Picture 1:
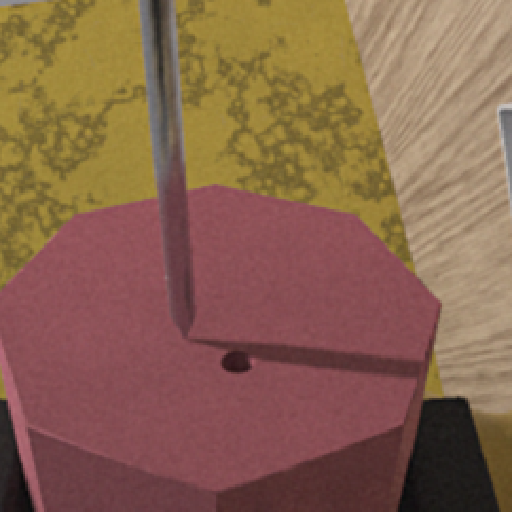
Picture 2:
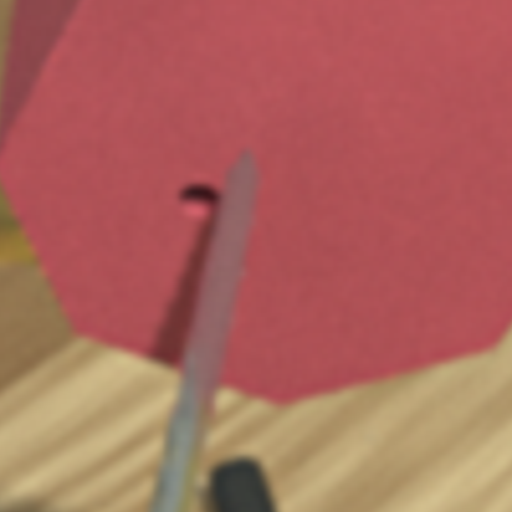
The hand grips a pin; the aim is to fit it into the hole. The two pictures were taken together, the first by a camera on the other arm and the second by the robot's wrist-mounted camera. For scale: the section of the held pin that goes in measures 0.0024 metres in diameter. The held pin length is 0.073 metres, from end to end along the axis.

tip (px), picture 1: x=185, y=337
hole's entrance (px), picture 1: x=237, y=362
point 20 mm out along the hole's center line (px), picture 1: x=240, y=173
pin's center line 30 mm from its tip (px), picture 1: x=161, y=60
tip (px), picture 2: x=248, y=150
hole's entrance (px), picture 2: x=199, y=199
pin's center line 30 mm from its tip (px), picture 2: x=186, y=439
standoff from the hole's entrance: 0.2 mm
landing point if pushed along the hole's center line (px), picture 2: x=248, y=148
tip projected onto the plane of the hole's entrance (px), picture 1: x=185, y=338
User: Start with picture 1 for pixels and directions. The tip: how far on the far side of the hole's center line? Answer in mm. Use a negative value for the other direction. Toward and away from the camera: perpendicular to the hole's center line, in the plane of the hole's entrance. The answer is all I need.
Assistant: 3.1
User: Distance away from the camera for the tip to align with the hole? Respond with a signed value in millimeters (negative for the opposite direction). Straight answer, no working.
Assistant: -3.1
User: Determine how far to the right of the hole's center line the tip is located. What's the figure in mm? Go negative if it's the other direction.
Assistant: -4.6
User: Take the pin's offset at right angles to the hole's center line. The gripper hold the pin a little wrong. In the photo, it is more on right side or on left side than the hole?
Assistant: Left side
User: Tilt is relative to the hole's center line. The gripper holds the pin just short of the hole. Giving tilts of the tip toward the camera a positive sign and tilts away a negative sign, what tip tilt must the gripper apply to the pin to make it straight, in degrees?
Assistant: +8°
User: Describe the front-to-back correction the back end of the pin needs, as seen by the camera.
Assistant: Leaning away from the camera
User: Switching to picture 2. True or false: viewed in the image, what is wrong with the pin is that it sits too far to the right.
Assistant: True
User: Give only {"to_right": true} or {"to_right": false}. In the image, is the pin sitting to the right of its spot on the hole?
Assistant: {"to_right": true}
